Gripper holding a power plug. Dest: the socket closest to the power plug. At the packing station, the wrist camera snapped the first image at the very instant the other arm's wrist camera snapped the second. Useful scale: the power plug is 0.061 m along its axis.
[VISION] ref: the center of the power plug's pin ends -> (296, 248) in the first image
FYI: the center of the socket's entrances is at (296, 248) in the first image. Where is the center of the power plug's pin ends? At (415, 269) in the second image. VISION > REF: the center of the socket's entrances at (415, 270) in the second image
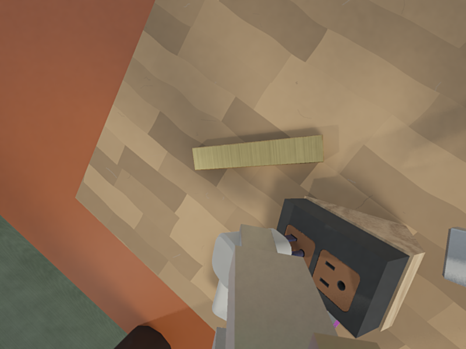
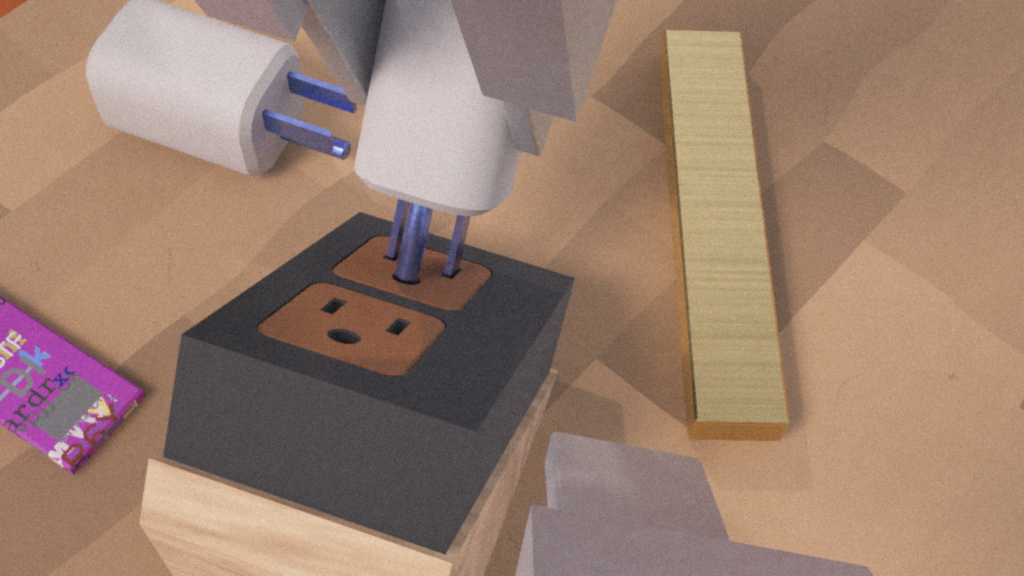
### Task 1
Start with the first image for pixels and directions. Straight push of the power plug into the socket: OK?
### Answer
Yes. It's lined up and straight, so guide it straight in.
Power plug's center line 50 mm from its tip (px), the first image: (238, 258)
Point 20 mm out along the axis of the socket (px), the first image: (275, 252)
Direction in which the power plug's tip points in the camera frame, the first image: [0.85, 0.03, 0.52]
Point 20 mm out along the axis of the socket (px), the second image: (435, 178)
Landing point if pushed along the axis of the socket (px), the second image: (414, 270)
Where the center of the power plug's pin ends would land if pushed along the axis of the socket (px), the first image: (296, 248)

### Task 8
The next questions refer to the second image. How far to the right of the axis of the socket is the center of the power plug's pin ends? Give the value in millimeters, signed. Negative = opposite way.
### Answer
0
